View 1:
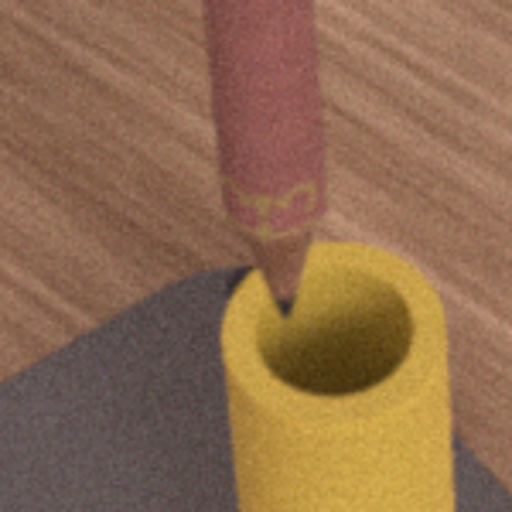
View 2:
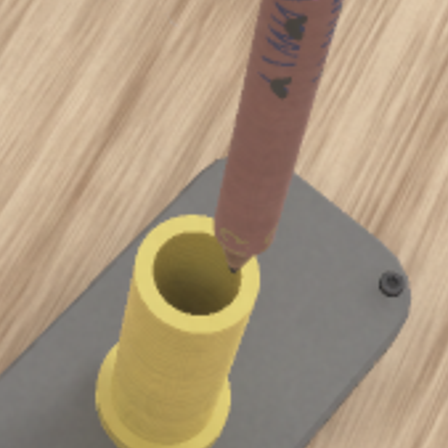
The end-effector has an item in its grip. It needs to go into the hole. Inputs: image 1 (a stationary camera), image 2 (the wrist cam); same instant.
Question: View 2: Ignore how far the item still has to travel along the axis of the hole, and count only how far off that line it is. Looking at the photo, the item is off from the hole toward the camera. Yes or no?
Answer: Yes
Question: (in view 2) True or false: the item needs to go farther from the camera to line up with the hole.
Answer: True
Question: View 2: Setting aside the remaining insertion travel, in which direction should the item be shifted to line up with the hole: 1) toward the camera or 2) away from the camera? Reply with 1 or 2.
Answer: 2
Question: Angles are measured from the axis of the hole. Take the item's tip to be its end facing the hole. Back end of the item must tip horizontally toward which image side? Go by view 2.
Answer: Right
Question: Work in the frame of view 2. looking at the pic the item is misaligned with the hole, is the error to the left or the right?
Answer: to the right
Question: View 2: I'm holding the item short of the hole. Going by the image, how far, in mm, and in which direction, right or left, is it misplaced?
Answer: 4.2 mm, right
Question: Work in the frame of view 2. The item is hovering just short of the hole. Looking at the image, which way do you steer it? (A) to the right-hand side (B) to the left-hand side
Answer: B
